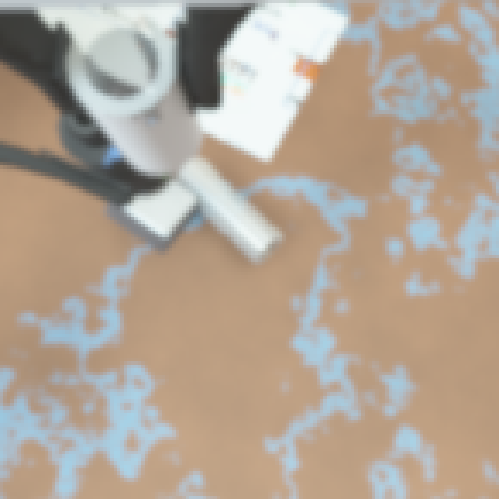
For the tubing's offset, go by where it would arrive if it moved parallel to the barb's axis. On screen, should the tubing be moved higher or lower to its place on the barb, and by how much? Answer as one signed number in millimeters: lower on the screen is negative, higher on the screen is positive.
+8 mm

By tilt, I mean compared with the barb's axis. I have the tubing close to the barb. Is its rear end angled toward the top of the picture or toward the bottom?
Top

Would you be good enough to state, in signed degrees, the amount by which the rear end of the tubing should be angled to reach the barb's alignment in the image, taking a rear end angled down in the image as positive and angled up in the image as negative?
+3.7°

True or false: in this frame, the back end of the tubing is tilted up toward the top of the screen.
True

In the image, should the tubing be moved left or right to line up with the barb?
Left
